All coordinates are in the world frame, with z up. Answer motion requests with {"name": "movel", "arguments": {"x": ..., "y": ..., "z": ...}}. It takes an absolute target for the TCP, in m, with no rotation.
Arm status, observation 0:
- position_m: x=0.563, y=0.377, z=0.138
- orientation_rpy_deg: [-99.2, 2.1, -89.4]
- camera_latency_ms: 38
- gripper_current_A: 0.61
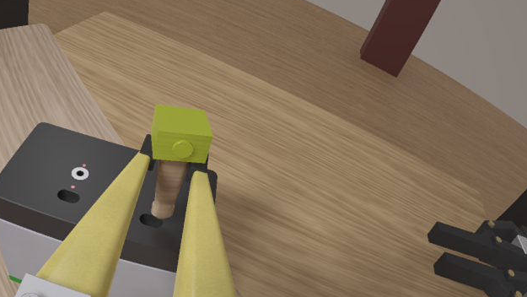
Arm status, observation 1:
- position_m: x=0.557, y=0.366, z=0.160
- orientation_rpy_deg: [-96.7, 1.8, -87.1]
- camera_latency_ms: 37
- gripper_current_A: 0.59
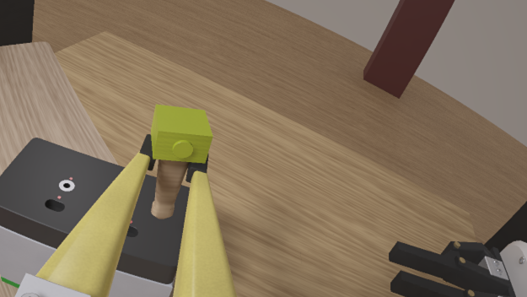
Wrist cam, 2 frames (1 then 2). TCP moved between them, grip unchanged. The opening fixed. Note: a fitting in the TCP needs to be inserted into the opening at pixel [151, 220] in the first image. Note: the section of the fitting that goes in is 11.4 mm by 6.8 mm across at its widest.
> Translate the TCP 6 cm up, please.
{"name": "movel", "arguments": {"x": 0.557, "y": 0.366, "z": 0.220}}
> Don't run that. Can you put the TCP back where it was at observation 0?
{"name": "movel", "arguments": {"x": 0.563, "y": 0.377, "z": 0.138}}
